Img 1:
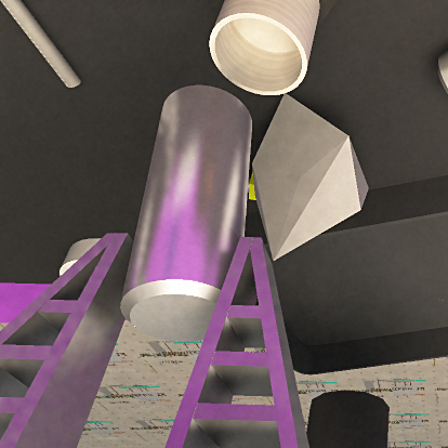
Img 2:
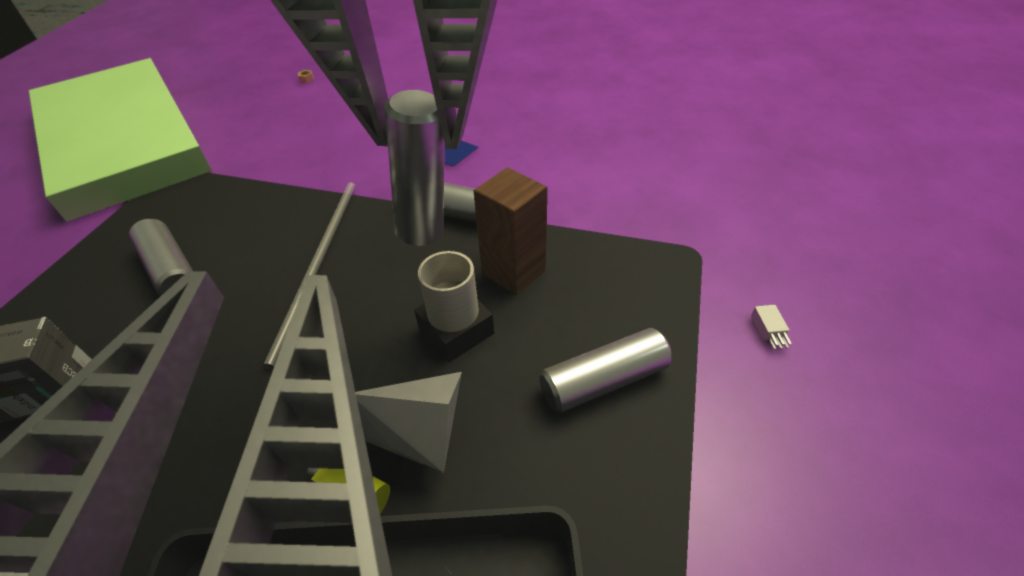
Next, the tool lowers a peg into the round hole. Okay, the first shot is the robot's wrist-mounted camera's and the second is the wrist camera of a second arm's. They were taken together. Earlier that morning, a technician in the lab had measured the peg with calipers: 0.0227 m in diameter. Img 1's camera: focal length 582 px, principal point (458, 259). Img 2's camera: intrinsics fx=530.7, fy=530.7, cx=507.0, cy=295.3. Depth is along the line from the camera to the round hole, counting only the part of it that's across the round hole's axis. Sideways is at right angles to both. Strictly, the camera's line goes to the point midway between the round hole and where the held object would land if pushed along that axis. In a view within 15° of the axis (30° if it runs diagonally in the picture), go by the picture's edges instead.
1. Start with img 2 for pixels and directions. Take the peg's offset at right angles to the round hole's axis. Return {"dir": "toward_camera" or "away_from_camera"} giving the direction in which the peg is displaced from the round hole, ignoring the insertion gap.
{"dir": "away_from_camera"}

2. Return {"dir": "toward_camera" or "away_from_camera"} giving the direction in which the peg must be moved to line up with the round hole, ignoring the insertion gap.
{"dir": "toward_camera"}

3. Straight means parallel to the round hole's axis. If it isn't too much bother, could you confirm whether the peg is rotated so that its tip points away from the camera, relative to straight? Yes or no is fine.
Yes

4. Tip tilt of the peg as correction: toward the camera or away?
As correction, the tip should be tilted 3° toward the camera.

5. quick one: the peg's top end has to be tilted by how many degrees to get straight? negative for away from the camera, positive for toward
-3°

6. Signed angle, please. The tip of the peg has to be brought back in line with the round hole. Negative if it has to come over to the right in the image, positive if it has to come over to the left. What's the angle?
-7°

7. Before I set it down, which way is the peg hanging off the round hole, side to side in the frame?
Left

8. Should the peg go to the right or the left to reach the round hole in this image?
The right

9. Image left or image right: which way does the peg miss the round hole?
Image left
